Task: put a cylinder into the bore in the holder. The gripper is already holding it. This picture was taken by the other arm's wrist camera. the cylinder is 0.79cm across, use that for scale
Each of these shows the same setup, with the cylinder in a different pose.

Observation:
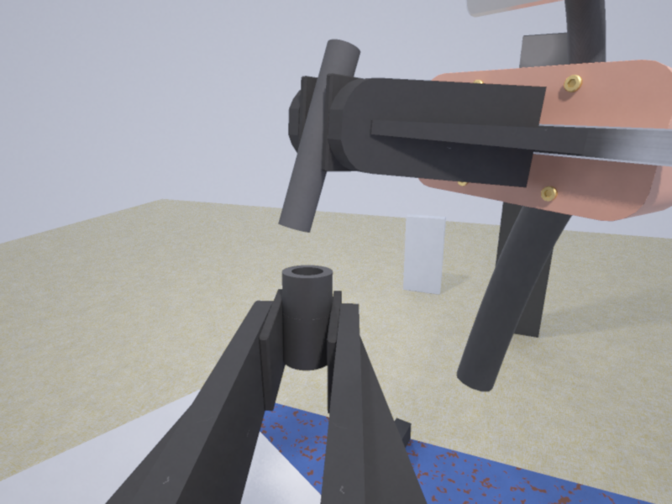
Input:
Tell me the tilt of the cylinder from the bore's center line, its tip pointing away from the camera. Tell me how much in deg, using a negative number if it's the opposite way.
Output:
-4

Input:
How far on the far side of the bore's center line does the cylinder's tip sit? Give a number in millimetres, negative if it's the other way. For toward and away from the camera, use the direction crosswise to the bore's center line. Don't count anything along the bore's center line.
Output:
-2.4
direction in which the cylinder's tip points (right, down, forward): [-0.28, 0.95, 0.12]

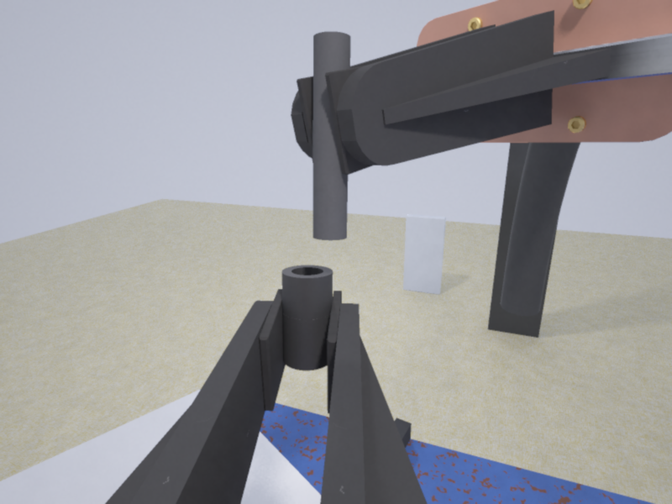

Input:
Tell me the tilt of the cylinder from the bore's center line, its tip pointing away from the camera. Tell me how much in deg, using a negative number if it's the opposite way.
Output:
0

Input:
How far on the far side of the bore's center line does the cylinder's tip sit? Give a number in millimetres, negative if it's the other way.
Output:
-6.4
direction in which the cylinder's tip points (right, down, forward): [-0.01, 0.98, 0.21]

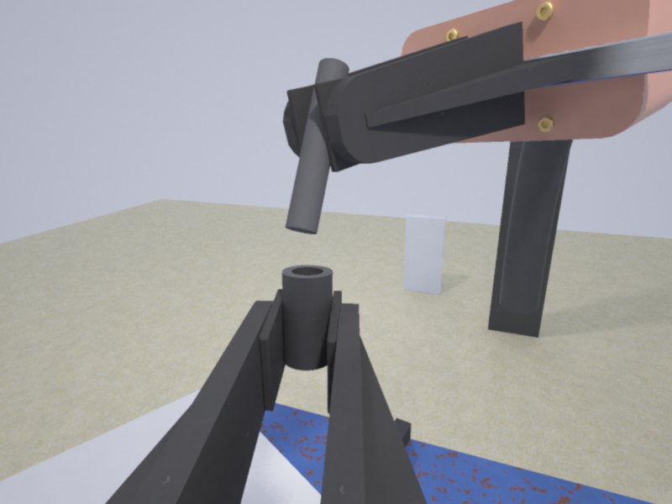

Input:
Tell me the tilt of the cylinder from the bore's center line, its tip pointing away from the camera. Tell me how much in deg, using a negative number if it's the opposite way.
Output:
-17

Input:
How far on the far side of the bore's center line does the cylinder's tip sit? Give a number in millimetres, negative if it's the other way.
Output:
-1.2
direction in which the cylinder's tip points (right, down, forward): [-0.19, 0.98, -0.10]
